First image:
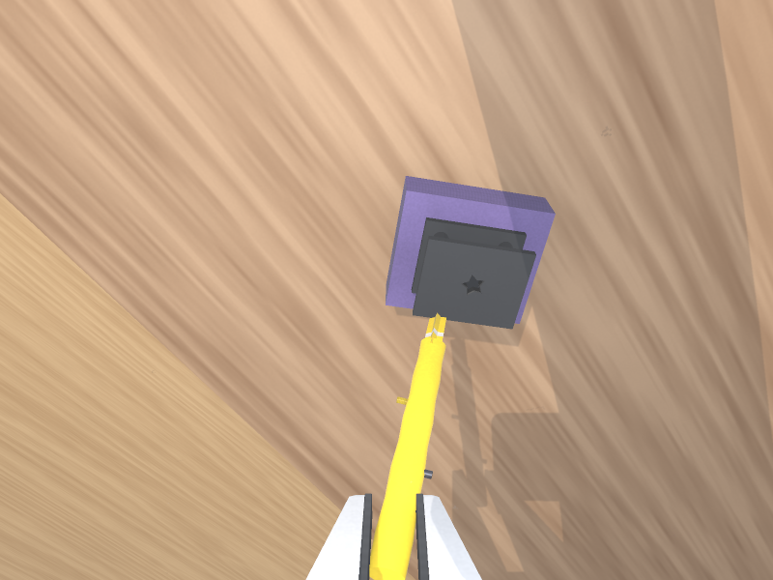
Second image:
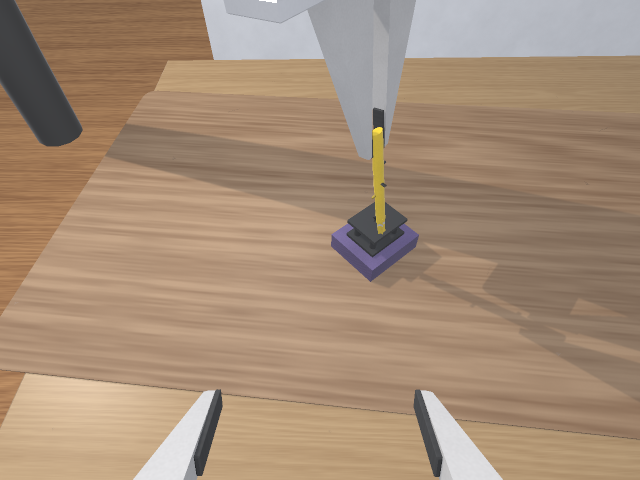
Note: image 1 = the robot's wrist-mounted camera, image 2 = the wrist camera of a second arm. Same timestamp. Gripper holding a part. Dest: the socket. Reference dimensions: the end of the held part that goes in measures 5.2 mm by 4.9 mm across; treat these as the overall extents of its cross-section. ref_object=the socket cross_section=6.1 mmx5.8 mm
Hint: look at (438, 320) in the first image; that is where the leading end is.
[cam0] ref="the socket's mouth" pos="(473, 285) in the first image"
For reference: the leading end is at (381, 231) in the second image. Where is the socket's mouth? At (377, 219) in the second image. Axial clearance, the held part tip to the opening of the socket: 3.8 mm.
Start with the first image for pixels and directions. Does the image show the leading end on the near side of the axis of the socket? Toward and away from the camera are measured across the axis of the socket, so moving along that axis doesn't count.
no
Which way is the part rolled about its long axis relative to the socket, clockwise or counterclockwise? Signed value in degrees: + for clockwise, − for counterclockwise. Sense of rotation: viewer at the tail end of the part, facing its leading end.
0
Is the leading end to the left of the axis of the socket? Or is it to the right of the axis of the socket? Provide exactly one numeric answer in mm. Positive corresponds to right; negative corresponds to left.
-12
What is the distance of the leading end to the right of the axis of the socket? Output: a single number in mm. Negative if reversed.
-12
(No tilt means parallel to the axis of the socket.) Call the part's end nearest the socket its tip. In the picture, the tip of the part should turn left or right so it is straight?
left
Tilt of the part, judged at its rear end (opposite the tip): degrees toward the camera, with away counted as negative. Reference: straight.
4°
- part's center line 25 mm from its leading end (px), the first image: (428, 367)
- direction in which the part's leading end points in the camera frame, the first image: [0.18, -0.46, 0.87]
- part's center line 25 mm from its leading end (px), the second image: (380, 208)
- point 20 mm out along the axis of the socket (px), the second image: (380, 198)
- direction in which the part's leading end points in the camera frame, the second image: [0.16, 0.52, 0.84]
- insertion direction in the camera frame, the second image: [0.02, 0.61, 0.79]
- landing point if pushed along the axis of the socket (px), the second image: (380, 235)
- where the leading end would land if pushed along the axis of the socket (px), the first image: (437, 313)
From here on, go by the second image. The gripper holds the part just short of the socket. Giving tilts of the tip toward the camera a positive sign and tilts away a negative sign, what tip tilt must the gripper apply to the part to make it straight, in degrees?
+8°
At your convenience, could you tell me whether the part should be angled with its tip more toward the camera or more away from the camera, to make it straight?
Toward
